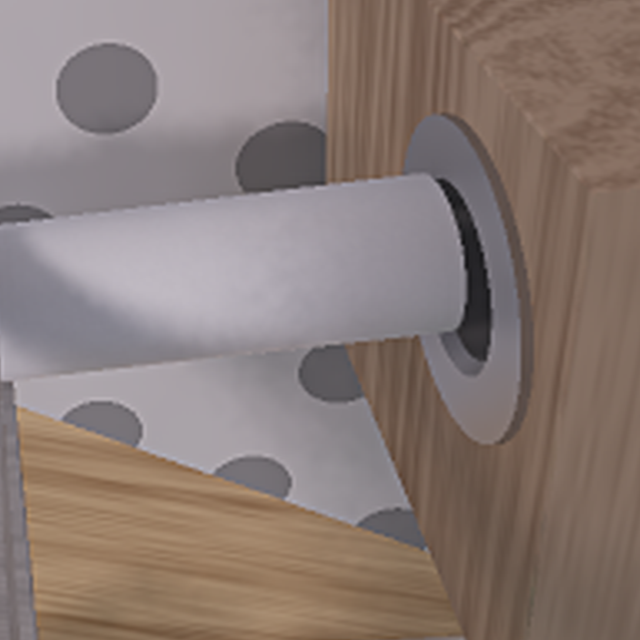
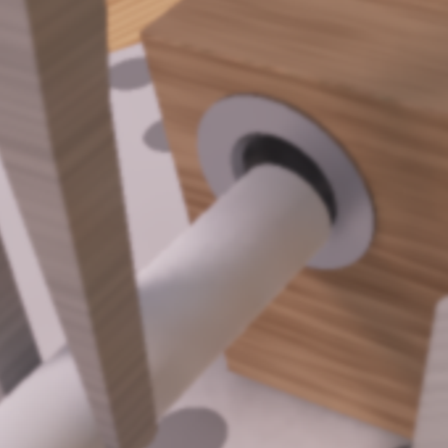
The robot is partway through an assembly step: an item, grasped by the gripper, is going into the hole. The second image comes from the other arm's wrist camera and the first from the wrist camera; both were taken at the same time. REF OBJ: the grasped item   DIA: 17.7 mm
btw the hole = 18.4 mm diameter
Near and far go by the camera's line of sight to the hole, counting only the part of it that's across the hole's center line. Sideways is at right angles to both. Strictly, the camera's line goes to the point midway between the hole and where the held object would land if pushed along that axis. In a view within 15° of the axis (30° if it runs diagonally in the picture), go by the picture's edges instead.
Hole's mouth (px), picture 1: (453, 276)
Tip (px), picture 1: (434, 251)
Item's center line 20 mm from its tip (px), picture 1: (253, 272)
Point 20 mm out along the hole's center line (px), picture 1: (264, 294)
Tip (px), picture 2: (286, 208)
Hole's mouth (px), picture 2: (283, 185)
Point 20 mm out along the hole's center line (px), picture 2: (210, 258)
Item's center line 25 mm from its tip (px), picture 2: (195, 299)
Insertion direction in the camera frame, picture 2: [0.46, -0.59, 0.66]
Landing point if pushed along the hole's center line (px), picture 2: (287, 207)
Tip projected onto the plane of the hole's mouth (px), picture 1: (438, 251)
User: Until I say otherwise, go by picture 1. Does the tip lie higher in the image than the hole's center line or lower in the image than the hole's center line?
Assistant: Higher
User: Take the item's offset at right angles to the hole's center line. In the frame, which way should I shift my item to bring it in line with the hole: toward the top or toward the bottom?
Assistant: bottom
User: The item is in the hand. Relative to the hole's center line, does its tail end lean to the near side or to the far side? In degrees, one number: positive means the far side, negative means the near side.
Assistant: -1.0
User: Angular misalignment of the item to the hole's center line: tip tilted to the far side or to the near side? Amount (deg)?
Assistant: Far side, 1.0°
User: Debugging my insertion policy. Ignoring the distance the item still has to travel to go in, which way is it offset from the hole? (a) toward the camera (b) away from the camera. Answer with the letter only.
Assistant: b
